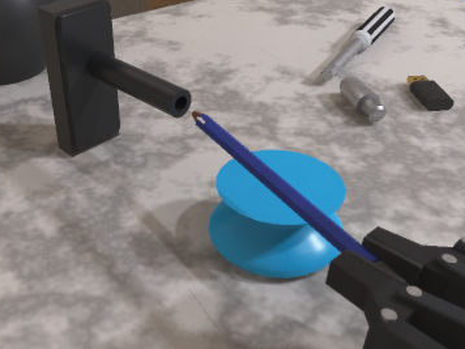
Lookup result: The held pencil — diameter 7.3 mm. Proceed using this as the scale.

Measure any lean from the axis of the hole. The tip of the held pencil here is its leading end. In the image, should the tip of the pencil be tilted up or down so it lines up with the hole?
down
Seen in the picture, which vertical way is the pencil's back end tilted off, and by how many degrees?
Down, 11°
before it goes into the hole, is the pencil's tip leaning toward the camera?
no
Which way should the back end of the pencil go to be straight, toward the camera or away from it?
Away from the camera, by 6°.
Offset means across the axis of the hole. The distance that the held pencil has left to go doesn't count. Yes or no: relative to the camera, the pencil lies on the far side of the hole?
No
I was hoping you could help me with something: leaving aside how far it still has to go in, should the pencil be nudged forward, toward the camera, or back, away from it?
back
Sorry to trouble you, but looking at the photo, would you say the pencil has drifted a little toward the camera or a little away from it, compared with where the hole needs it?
toward
